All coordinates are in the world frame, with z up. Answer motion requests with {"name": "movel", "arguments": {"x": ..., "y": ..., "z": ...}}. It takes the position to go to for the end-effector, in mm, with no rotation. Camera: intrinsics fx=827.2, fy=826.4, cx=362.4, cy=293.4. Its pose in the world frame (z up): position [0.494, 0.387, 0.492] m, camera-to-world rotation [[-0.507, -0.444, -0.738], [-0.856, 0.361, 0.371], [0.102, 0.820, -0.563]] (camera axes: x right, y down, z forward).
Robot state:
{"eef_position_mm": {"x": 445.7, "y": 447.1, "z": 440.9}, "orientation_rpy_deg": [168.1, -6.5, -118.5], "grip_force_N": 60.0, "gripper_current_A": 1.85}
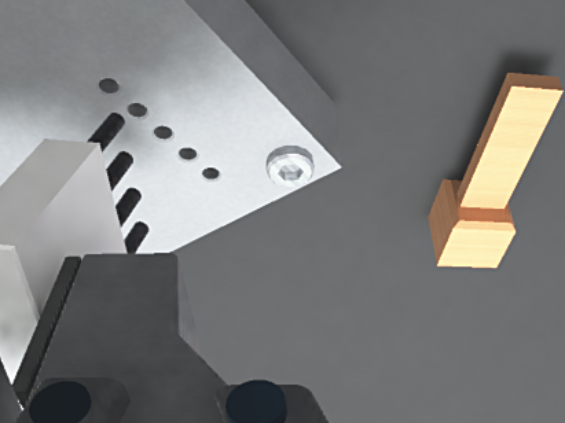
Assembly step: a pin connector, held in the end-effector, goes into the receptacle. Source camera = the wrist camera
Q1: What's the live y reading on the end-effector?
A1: 447.1
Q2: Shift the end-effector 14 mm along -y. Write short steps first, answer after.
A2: Now at {"x": 445.7, "y": 447.1, "z": 440.9}
Move by {"x": 0.0, "y": -14.0, "z": 0.0}
x: 445.7 + 0.0 = 445.7
y: 447.1 - 14.0 = 433.1
z: 440.9 + 0.0 = 440.9
Answer: {"name": "movel", "arguments": {"x": 445.7, "y": 433.1, "z": 440.9}}
